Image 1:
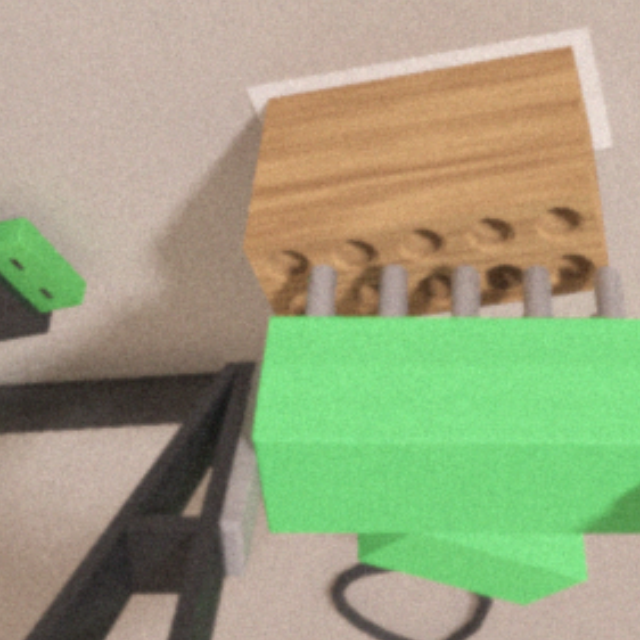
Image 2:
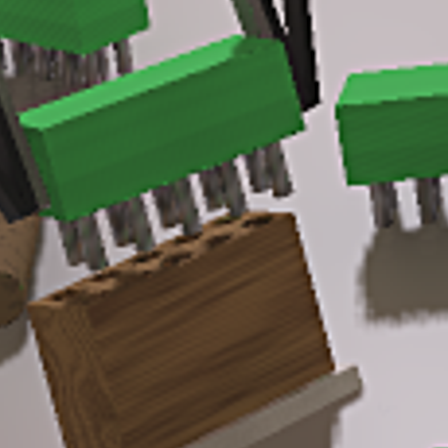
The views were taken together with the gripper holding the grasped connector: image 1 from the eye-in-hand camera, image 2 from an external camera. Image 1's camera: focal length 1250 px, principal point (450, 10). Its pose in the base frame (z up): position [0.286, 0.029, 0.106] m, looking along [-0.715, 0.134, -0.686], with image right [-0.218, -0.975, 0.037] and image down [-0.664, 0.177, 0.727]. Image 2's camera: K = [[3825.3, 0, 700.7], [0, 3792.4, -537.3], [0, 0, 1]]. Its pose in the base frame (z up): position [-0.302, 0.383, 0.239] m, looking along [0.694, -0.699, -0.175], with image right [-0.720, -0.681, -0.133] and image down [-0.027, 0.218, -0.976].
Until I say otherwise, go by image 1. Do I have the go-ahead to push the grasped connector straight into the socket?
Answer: No. Twist the grasped connector 13° counterclockwise, as seen from its back end. Shift the grasped connector 4.0 mm left and 1.1 mm to the near side. Then push it straight in.

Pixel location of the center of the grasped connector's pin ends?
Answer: (464, 297)

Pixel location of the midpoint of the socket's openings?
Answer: (430, 268)

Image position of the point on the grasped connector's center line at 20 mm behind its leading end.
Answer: (465, 453)

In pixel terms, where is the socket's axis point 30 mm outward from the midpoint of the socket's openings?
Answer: (426, 505)

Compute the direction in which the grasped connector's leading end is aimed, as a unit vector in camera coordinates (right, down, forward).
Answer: [0.01, -0.62, 0.79]

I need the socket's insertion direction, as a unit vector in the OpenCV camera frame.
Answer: [0.00, -0.61, 0.79]

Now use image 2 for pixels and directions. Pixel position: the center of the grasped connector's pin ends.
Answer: (182, 228)

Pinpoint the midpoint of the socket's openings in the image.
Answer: (161, 257)

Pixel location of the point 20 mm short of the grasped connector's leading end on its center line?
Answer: (148, 105)

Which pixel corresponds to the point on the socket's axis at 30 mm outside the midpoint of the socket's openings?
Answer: (111, 72)

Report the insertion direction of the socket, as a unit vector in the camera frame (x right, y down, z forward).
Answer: [0.25, 0.97, 0.06]

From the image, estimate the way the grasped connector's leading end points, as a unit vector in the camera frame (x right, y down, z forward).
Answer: [0.25, 0.97, 0.07]

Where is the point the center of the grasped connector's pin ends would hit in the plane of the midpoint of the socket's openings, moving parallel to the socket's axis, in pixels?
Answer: (187, 249)

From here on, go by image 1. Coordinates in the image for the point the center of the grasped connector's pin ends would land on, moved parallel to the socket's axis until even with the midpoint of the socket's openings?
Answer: (464, 274)
